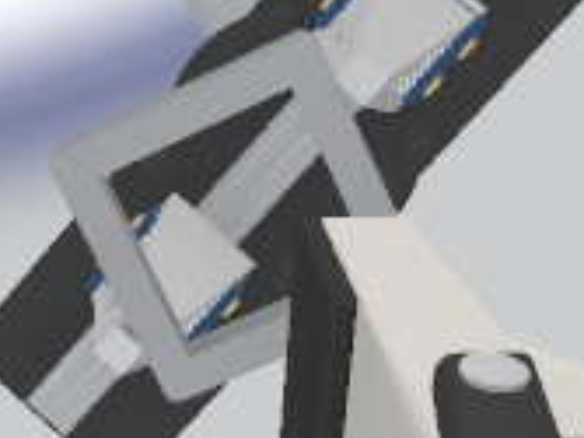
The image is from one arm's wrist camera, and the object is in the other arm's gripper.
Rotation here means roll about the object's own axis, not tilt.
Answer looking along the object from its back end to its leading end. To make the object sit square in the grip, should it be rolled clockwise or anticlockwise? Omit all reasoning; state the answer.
Clockwise
